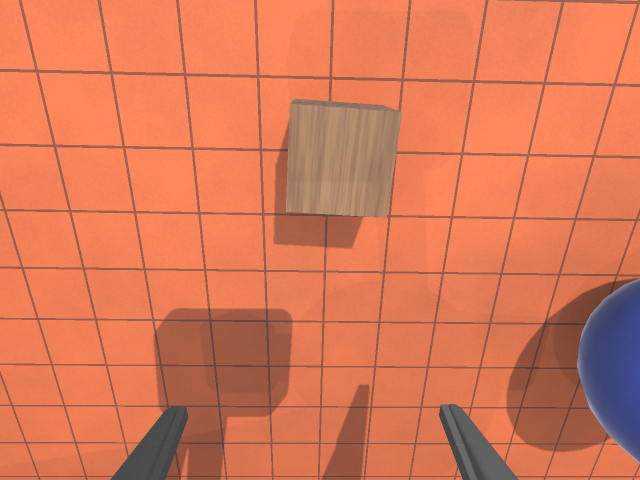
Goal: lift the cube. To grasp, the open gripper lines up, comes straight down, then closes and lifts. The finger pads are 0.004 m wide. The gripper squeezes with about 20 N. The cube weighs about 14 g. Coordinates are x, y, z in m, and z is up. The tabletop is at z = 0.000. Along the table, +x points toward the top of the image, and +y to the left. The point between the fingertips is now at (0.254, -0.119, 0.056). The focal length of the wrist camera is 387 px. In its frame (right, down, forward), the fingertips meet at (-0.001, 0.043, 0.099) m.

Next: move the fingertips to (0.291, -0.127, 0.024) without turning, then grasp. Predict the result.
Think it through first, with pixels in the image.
Open fingertips: (229, 229) and (446, 228)
Their height above the table: 0.024 m
Way in: clear.
Between the pads: nothing. They close 0.003 m to the side of it.
Answer: The fingers miss it, and close on air.

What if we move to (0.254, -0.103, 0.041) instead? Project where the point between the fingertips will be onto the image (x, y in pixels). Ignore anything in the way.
(257, 368)

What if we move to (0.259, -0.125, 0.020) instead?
(329, 314)

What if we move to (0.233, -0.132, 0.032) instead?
(352, 398)

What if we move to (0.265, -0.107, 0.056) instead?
(264, 377)
